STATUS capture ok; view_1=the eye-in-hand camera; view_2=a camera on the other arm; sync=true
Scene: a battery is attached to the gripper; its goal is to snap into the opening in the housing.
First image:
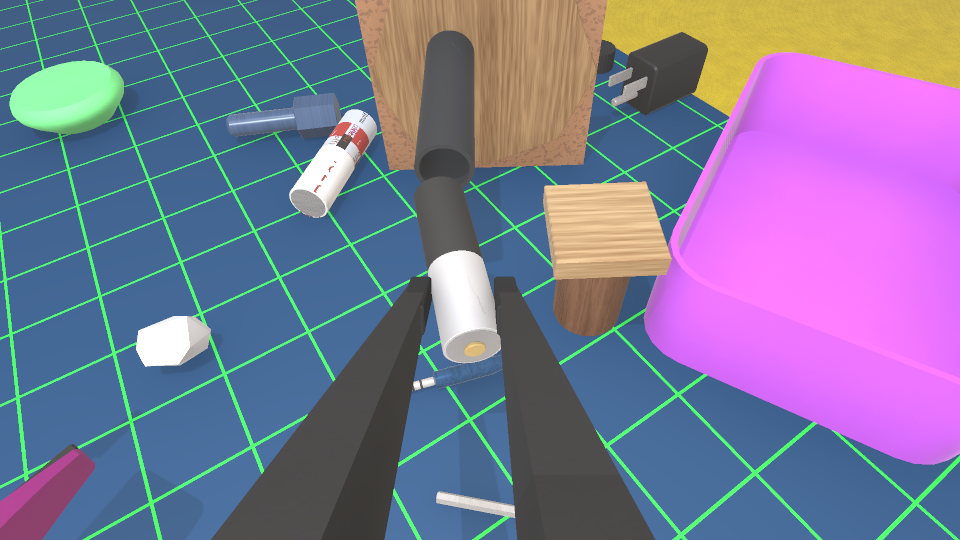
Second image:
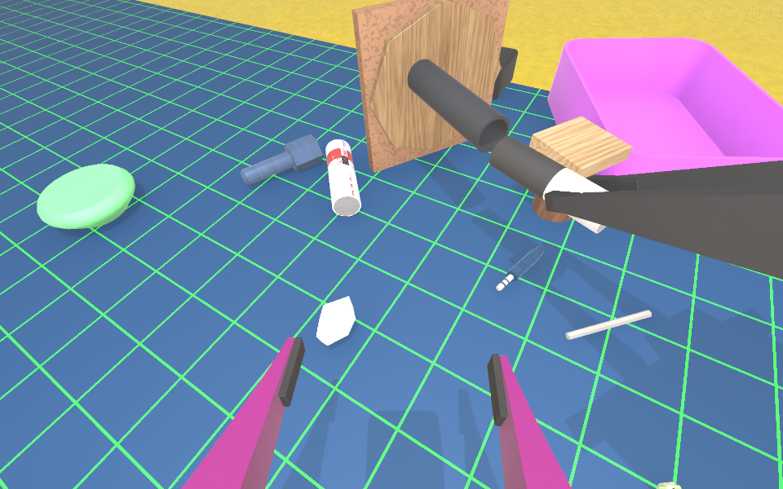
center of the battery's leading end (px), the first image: [438, 195]
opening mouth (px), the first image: [444, 168]
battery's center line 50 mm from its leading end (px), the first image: [464, 305]
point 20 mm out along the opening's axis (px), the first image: [442, 206]
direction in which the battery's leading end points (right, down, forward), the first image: [-0.21, -0.76, 0.62]
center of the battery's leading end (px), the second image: [500, 151]
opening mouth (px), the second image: [493, 135]
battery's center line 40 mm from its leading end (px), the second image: [563, 188]
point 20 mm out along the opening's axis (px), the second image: [516, 154]
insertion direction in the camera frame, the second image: [-0.44, -0.68, 0.59]
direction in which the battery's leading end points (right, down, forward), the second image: [-0.61, -0.60, 0.52]
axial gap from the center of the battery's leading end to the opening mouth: 10.6 mm
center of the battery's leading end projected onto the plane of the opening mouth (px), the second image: [489, 141]
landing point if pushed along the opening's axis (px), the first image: [439, 176]
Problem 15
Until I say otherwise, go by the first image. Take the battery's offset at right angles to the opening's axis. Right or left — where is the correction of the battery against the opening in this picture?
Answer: Right
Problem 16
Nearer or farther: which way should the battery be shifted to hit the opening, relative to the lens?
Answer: Nearer
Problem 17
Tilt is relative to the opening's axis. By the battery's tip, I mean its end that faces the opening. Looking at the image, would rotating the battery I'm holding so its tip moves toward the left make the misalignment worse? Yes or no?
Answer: Yes
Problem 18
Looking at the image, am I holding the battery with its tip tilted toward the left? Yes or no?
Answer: Yes
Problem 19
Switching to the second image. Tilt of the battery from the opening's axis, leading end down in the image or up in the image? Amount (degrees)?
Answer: down, 7.6°
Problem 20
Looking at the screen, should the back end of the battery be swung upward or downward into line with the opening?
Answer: downward
